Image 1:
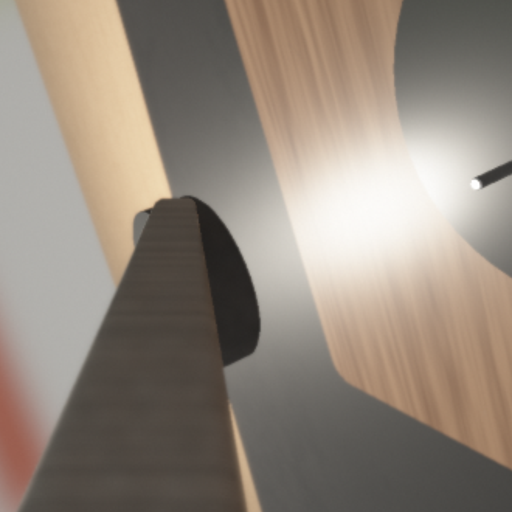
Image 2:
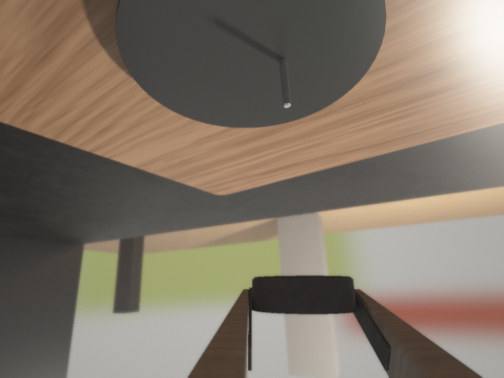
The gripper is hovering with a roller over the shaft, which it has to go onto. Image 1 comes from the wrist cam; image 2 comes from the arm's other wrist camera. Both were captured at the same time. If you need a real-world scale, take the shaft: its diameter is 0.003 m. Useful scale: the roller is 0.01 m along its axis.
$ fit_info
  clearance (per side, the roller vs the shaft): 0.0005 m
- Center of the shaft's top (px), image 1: (475, 184)
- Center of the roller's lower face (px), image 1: (216, 275)
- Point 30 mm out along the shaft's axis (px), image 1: (372, 232)
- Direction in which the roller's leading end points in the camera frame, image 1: [0.87, -0.34, 0.36]
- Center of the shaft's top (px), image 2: (287, 106)
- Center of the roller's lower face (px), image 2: (301, 277)
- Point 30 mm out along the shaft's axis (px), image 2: (294, 178)
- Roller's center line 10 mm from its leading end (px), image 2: (302, 308)
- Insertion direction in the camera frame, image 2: [-0.05, -0.95, 0.32]
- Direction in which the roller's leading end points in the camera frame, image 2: [0.00, -0.95, 0.32]
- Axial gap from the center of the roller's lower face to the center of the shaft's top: 63.7 mm
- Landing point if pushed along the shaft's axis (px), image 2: (285, 116)
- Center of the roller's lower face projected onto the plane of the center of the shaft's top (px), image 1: (451, 169)
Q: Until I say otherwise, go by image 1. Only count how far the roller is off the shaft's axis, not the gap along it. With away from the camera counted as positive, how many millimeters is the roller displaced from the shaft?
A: 4.5 mm
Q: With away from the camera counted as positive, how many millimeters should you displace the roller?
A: -4.5 mm
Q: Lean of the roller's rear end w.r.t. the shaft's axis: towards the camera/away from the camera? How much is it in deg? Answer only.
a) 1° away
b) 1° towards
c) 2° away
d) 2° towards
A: d
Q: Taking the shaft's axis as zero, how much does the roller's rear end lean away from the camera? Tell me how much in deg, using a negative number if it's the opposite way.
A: -2
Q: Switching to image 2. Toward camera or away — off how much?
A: 6.9 mm away from the camera.
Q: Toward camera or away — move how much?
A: 6.9 mm toward the camera.
